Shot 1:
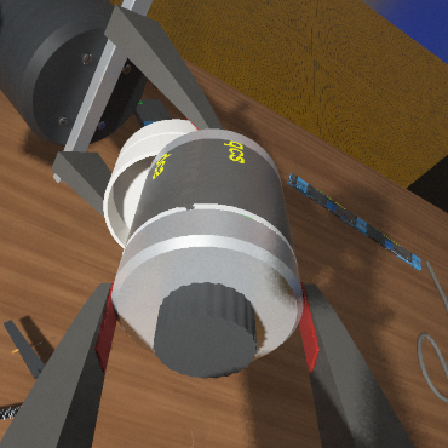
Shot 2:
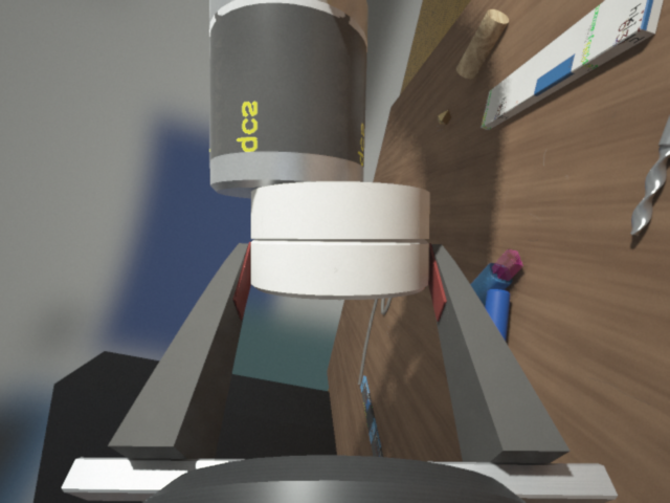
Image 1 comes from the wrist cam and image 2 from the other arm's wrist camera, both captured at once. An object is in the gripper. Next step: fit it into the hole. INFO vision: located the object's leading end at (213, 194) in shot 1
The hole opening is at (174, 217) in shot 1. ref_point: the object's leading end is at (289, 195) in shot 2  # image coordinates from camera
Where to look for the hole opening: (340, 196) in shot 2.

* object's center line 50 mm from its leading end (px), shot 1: (208, 275)
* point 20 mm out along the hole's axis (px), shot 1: (171, 245)
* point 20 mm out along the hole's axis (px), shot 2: (340, 139)
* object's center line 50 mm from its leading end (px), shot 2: (290, 59)
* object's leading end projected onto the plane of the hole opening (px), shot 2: (289, 198)
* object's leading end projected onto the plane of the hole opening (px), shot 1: (213, 193)
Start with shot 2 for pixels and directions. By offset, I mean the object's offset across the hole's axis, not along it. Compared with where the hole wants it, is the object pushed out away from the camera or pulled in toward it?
Pushed out
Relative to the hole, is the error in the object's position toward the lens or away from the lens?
Away from the lens
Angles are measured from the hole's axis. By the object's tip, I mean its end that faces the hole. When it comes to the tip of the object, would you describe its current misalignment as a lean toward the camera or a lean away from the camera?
Away
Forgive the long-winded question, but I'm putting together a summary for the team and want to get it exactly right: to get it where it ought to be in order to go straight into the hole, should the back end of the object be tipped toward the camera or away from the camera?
Away
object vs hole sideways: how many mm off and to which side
18.7 mm, left
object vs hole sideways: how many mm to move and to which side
18.7 mm, right
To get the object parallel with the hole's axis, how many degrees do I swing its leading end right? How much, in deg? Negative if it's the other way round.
1
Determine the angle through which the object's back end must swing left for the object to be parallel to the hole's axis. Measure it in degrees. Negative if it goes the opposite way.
1
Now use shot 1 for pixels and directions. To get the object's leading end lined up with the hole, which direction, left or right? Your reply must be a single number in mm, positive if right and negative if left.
-16.0
